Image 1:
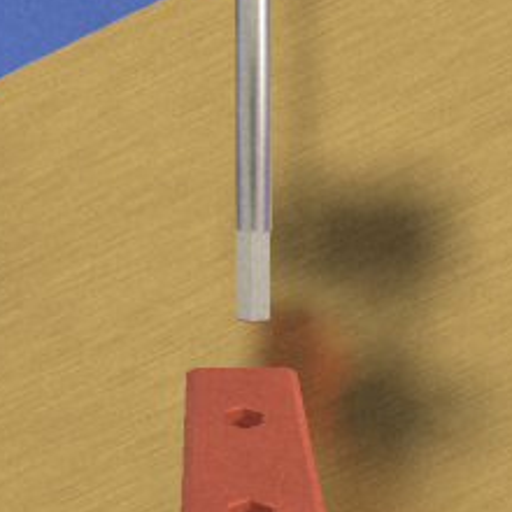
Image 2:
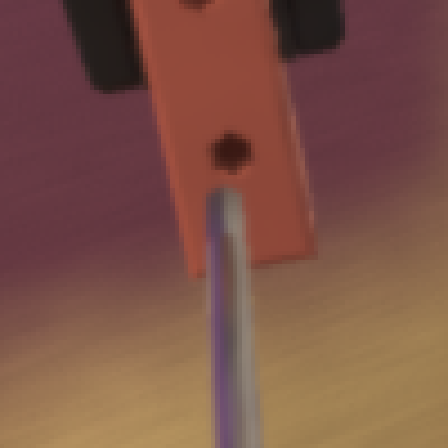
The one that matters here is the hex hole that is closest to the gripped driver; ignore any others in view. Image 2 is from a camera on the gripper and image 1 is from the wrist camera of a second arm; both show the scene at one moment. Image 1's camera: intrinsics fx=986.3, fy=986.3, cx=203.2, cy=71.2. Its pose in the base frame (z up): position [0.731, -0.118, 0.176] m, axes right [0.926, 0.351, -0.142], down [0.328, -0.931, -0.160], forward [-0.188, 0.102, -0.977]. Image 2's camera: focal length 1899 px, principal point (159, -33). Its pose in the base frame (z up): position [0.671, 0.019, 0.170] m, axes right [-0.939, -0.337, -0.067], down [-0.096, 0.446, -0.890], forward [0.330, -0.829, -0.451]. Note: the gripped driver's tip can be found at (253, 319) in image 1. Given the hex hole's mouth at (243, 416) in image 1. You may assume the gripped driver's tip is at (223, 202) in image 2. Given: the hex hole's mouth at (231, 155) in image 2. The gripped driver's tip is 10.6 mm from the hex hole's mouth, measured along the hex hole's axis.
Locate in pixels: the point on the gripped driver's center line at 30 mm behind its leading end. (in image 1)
(253, 53)
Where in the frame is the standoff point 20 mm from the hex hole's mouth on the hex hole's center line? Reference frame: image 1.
(245, 245)
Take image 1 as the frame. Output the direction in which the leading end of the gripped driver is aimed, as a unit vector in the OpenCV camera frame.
[0.00, 1.00, -0.07]
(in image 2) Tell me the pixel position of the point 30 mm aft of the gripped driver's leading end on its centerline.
(233, 371)
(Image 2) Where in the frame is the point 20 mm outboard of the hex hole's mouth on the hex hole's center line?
(229, 207)
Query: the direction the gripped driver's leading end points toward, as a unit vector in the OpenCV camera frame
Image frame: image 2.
[0.00, -0.37, 0.93]
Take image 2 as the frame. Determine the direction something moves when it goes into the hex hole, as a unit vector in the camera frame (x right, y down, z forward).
[0.05, -0.15, 0.99]
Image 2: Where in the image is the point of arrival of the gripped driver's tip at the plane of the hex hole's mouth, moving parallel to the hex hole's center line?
(225, 174)
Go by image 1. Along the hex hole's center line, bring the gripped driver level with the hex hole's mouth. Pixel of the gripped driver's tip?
(252, 408)
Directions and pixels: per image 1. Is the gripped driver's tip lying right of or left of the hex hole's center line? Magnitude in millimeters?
right, 1 mm
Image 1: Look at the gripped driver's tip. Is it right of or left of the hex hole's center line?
right
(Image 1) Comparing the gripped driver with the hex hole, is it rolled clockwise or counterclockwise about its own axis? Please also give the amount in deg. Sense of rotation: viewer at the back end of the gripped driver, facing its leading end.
Can't tell exactly from this view: probably between 33° clockwise and 5° clockwise. I'd look again from closer, or from another side.
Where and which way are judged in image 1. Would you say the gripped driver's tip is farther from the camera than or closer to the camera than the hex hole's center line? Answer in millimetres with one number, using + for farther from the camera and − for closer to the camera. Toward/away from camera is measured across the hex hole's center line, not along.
2
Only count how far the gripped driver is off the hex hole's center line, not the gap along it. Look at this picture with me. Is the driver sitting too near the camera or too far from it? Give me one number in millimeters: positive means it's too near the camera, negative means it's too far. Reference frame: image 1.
-2 mm
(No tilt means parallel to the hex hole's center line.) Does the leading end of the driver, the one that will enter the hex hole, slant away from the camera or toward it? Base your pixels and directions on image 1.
toward
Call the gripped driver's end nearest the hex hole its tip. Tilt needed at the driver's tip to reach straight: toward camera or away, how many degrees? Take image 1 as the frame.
Away, 13°
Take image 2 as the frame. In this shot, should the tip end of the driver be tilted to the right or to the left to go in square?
It should be tilted to the right.
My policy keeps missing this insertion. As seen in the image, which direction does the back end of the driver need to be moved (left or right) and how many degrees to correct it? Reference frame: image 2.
Left, 3 degrees
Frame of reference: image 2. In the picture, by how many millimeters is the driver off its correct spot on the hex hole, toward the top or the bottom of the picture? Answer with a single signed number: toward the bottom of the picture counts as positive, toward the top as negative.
+2 mm
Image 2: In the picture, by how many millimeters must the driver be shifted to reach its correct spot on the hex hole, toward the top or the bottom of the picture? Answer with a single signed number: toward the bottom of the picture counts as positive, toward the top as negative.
-2 mm
